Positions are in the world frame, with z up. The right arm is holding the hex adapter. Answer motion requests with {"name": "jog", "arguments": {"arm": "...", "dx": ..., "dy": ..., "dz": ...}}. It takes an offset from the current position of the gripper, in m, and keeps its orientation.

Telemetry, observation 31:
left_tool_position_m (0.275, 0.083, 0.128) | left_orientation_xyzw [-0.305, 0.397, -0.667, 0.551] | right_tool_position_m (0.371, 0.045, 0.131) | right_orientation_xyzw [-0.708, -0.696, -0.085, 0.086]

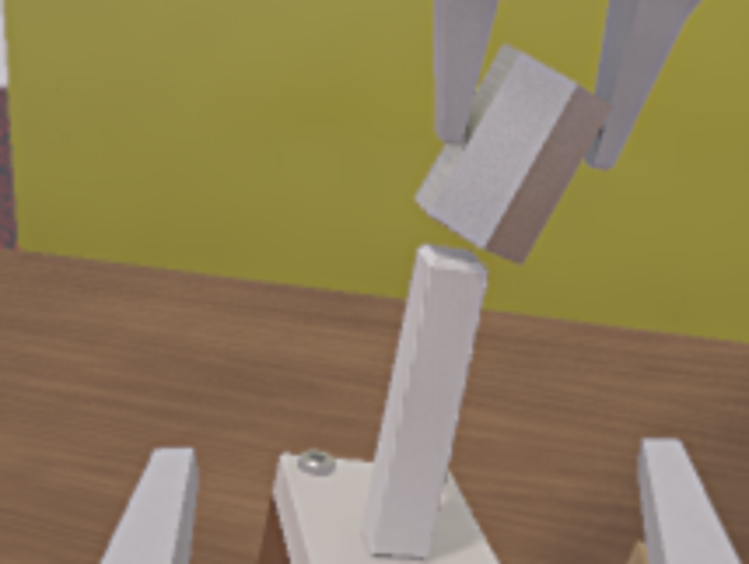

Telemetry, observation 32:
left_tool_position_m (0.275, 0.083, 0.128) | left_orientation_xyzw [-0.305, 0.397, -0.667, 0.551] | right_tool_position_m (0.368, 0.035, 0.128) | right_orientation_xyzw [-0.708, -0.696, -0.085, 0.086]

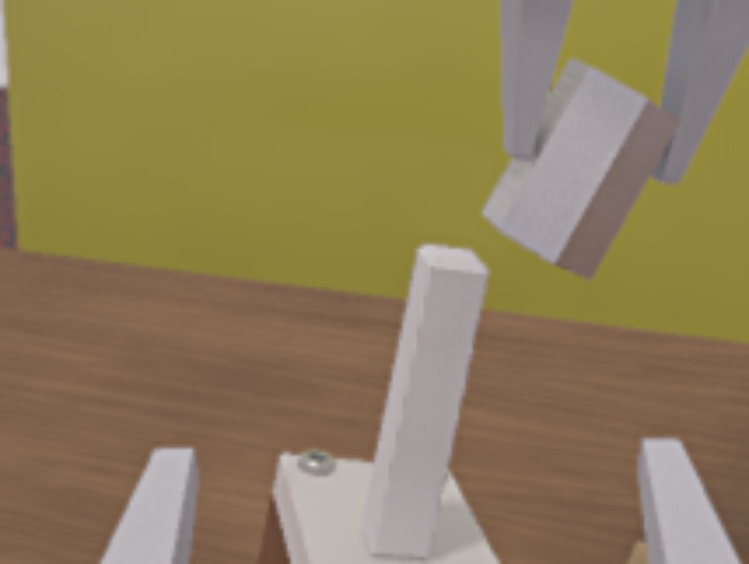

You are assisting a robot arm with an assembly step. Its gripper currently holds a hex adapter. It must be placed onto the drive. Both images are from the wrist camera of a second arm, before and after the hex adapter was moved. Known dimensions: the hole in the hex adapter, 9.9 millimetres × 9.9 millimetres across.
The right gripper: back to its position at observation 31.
{"name": "jog", "arguments": {"arm": "right", "dx": 0.003, "dy": 0.010, "dz": 0.003}}

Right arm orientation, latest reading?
[-0.708, -0.696, -0.085, 0.086]
